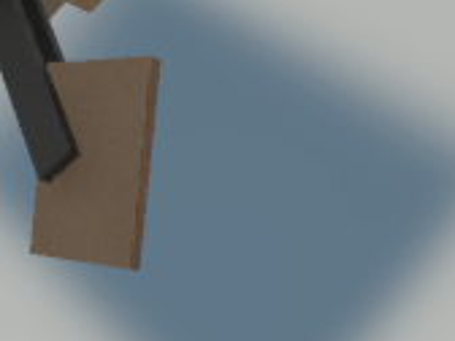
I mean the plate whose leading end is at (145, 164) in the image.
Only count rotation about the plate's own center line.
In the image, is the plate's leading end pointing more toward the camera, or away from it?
Toward
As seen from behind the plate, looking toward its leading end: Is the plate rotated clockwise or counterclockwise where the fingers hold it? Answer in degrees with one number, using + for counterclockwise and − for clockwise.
-5
